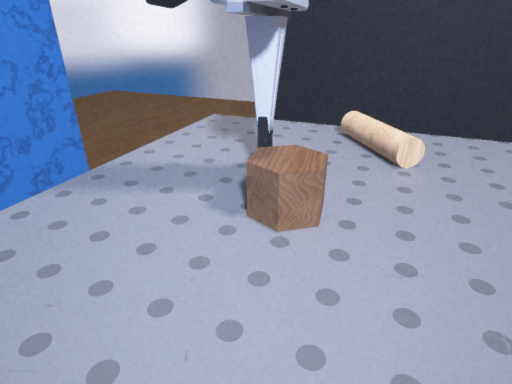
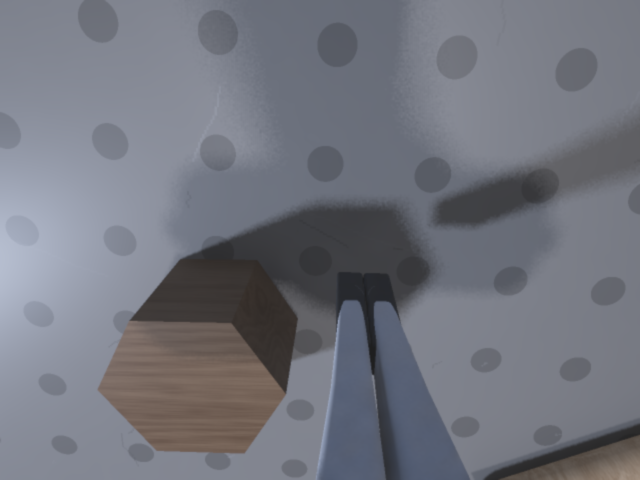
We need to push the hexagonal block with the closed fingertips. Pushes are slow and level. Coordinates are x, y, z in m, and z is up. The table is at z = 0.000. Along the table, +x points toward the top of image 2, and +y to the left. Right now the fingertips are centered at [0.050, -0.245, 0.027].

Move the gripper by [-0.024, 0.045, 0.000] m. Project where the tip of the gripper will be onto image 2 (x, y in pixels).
[225, 346]

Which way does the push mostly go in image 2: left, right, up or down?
left

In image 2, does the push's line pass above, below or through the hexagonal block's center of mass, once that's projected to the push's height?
Through it

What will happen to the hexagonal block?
It slides along with almost no turn.
